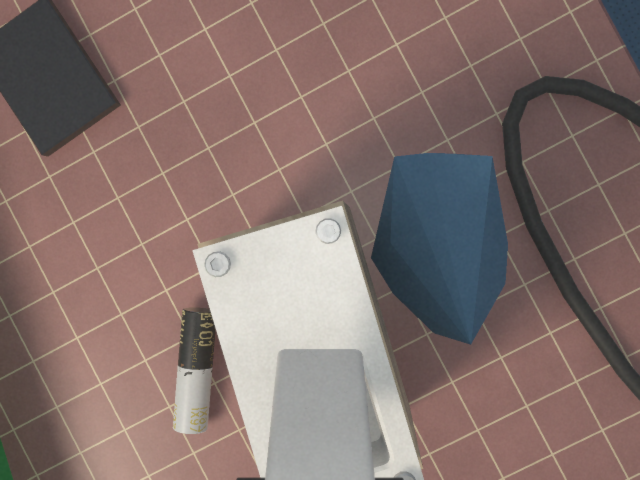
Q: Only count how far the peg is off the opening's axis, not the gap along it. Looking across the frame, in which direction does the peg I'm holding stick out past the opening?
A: To the left.
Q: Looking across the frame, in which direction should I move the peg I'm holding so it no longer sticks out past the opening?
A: To the right.
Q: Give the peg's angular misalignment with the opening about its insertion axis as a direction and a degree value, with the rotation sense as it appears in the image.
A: clockwise 16 deg
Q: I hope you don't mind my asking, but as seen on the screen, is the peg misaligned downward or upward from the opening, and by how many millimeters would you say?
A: Upward, 9.5 mm
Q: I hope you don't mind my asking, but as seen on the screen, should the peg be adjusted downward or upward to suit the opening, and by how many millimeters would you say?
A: Downward, 9.5 mm
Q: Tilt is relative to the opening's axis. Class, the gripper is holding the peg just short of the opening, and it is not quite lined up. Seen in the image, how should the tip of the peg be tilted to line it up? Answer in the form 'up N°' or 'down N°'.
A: down 26°
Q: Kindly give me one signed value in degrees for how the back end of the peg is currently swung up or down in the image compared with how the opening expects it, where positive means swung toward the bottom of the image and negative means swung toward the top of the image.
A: +26°
